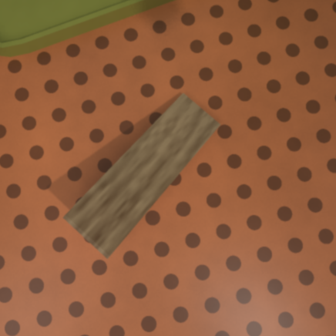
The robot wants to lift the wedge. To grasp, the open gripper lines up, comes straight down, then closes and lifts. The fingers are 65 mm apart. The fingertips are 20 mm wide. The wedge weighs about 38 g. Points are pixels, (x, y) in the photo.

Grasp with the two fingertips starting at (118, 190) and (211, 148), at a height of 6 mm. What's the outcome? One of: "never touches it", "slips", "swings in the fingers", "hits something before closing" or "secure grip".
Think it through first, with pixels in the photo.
Way in: a finger hits the wedge at (114, 207).
Answer: hits something before closing
